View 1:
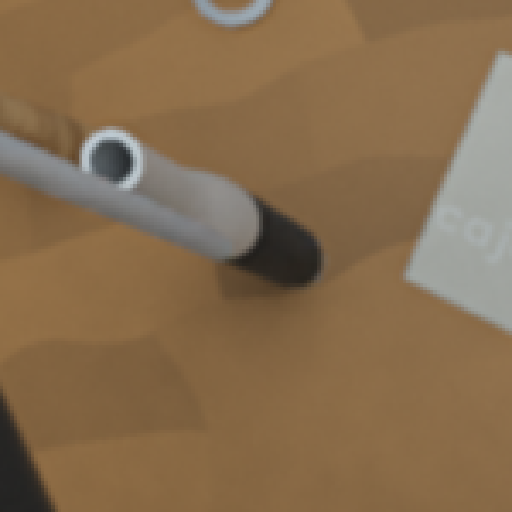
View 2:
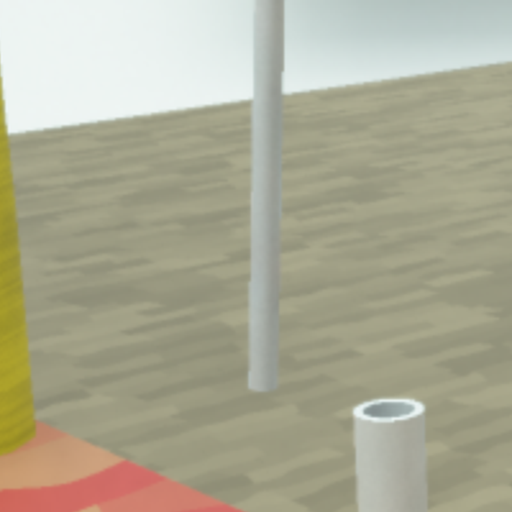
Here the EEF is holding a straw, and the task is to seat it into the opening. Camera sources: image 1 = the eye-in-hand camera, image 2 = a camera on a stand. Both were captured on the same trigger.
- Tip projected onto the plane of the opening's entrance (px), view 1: (220, 247)
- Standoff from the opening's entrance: 0.0016 m
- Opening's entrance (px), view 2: (388, 409)
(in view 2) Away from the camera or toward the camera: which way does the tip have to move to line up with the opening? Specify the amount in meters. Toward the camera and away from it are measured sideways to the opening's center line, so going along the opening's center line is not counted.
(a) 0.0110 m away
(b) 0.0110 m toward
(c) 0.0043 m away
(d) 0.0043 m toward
b
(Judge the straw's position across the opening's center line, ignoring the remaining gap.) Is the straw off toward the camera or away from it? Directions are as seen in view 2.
away
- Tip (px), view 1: (217, 246)
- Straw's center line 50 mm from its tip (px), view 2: (268, 77)
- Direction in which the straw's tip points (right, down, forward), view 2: [-0.07, 0.97, 0.21]
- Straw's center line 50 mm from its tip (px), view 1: (86, 189)
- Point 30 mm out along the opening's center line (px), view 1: (45, 126)
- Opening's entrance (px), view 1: (111, 161)
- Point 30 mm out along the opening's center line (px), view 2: (381, 223)
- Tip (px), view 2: (263, 386)
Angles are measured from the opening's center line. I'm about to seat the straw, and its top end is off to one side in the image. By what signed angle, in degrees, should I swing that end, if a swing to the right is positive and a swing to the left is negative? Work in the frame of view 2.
-3.8°
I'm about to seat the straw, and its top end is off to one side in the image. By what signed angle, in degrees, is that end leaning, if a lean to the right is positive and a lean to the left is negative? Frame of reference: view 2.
3.8°
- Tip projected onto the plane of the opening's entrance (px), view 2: (263, 396)
